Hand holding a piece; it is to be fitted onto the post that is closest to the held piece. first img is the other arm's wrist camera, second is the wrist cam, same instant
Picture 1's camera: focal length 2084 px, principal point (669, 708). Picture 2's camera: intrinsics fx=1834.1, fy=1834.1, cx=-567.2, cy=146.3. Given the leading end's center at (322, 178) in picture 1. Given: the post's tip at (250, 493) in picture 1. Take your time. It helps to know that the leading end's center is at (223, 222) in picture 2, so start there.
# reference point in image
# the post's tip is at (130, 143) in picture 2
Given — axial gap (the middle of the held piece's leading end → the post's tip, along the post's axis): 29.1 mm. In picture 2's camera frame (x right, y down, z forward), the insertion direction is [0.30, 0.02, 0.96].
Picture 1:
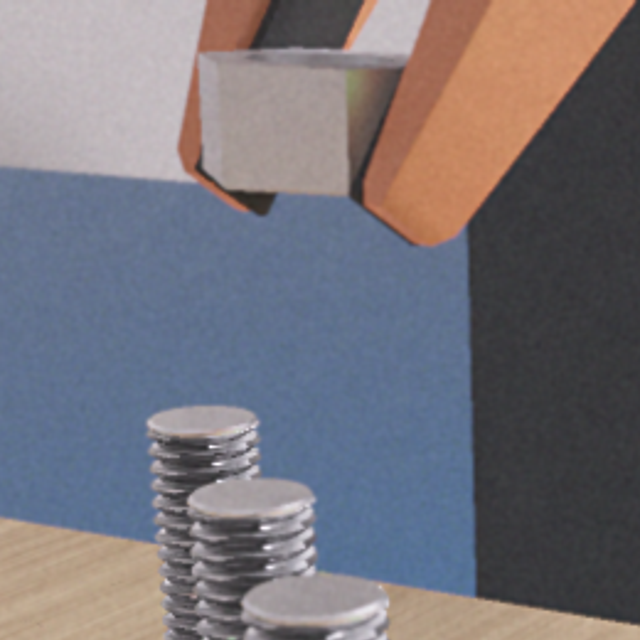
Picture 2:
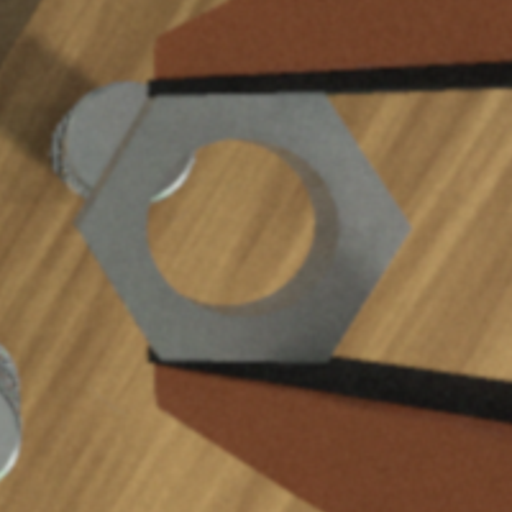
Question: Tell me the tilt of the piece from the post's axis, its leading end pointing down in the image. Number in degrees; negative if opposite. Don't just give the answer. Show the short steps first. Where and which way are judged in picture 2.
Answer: Leading end at (223, 222)
10 mm back along its center line: (241, 227)
If it were straight, that would be at (239, 225)
The difference has a component of 2.4 px down in the image
At about 13.83 px/mm, that's 2.4 / 13.83 = 0.2 mm
Its back end leans asin(0.2 / 10) = 1° that way, so its leading end points up in the image
Answer: -1

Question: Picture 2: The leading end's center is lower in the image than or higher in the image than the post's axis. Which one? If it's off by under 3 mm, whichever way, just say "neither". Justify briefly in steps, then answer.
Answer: Leading end at (223, 222), post at (130, 143)
Gap along the axis ≈ 29.1 mm
Pushed straight on, it lands at (187, 215)
Its miss has a component of 72.0 px down in the image
Scale that way ≈ 10.74 px/mm
Offset = 72.0 / 10.74 = 6.7 mm
Answer: Lower
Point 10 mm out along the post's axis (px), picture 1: (244, 388)
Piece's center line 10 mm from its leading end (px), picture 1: (319, 61)
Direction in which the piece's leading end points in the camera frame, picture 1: [-0.03, 0.93, 0.37]
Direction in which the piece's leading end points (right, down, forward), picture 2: [0.29, 0.00, 0.96]
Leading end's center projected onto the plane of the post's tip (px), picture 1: (338, 496)
